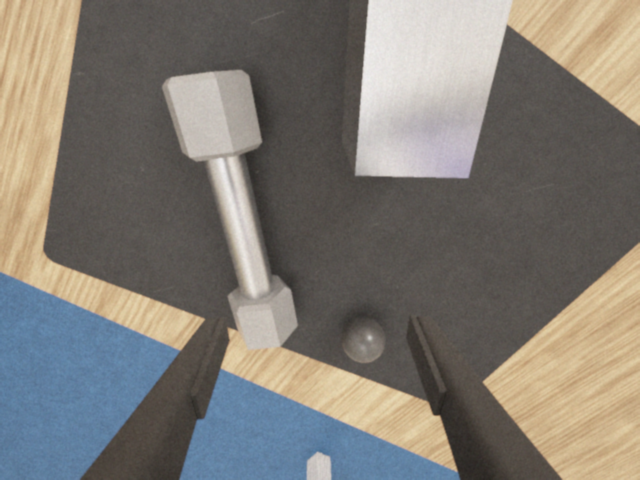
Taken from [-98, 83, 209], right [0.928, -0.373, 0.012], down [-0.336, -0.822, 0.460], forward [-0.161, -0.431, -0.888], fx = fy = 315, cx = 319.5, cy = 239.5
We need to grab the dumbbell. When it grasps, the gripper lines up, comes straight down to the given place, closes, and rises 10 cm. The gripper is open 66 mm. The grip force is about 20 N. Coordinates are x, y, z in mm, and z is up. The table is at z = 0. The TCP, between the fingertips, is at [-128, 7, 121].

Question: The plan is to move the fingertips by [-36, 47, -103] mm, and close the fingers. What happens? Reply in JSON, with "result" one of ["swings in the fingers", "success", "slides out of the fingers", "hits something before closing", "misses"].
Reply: {"result": "swings in the fingers"}

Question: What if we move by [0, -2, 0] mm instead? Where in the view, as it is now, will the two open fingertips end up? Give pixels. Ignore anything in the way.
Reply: [230, 332] and [408, 330]

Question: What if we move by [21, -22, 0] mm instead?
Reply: [305, 352] and [475, 349]

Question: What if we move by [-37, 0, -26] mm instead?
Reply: [171, 311] and [314, 309]

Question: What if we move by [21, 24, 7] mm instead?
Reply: [243, 269] and [459, 266]

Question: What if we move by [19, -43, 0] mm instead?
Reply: [320, 388] and [478, 386]

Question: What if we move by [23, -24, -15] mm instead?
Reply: [311, 327] and [464, 325]

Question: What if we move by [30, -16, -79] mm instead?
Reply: [318, 238] and [429, 237]

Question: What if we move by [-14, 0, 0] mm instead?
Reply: [196, 339] and [372, 336]
